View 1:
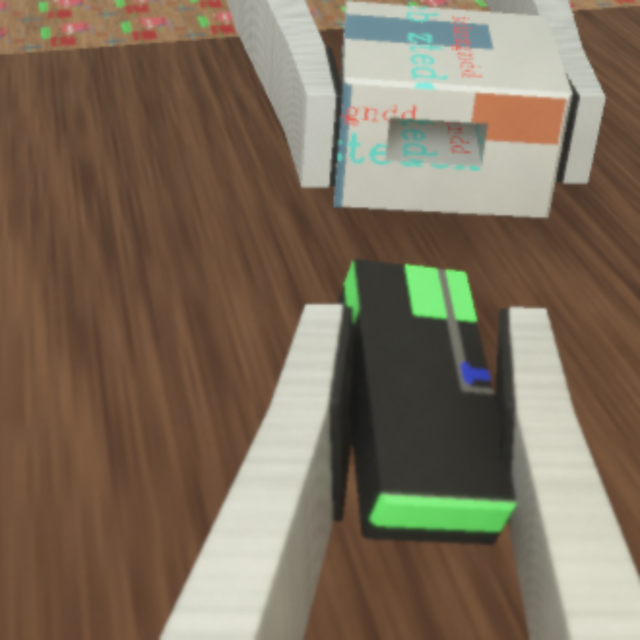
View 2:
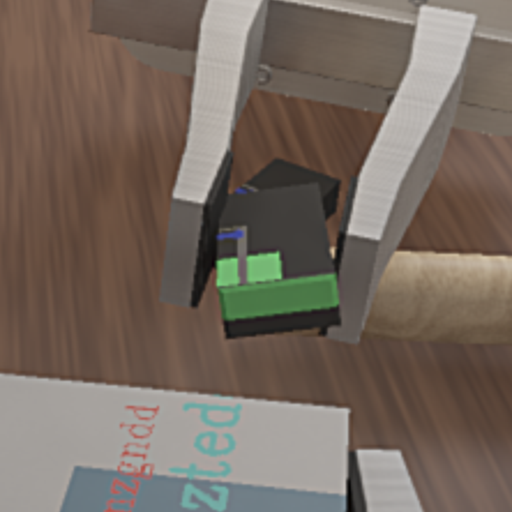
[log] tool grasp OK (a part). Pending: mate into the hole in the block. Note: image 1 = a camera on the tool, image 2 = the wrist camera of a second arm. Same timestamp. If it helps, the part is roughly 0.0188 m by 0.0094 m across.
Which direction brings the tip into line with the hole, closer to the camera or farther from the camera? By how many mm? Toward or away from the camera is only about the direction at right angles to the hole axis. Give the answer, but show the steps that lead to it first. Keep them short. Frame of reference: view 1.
View 1: tip at (401, 282), hole at (436, 142)
View 2: tip at (279, 308), hole at (192, 472)
Let g be the gap along the axis, d the offset away from view 1's camera, and s the offset to the right in view 1
s ≈ -8.3 mm
In view 1 it looks 21.9 mm out along the axis: 0.53 g + 0.85 d + 0.03 s = 21.9
In view 2 it looks 27.5 mm out along the axis: 0.62 g - 0.79 d + 0.03 s = 27.5
Solving: g = 43.4 mm, d = -1.0 mm
So: Farther, 1.0 mm

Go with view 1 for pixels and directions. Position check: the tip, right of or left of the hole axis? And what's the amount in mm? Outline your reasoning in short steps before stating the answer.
Tip at (401, 282), hole at (436, 142)
Gap along the axis ≈ 43.7 mm
Pushed straight in, it lands at (394, 141)
Its miss has a component of 41.9 px left
Scale that way ≈ 5.07 px/mm
Offset = 41.9 / 5.07 = 8.3 mm
So: Left, 8.3 mm

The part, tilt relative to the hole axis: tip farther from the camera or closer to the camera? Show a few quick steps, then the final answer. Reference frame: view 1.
If it were straight, the part would be seen about 39° from end-on
It's seen about 46° from end-on
Its rear end leans 46 - 39 = 7° farther from the camera, so its tip points closer to the camera
So: Closer

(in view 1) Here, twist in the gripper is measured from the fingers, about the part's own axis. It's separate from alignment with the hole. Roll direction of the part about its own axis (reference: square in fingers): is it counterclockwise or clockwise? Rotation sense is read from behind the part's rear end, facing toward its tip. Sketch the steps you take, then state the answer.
Across its tip, its midline runs from (350, 276) to (450, 288)
Square in the fingers, that would run from (348, 287) to (453, 277)
So it's rolled about 17° clockwise
So: Clockwise

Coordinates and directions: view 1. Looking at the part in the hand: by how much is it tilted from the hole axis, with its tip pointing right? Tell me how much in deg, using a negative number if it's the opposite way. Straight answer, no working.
-4

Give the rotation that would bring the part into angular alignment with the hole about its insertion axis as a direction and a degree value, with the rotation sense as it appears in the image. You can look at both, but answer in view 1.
anticlockwise 11 deg

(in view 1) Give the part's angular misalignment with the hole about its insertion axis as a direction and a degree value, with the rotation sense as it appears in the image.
clockwise 11 deg

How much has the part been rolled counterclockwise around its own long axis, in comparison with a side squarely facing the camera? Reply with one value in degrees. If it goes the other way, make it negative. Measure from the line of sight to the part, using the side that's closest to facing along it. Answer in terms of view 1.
-23
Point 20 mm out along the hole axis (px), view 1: (442, 200)
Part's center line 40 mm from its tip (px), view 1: (436, 497)
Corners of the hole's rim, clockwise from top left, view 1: (389, 117), (488, 123), (481, 166), (385, 160)
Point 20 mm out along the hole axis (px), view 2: (210, 385)
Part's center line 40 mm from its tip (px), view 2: (272, 218)
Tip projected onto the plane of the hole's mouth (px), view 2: (256, 481)
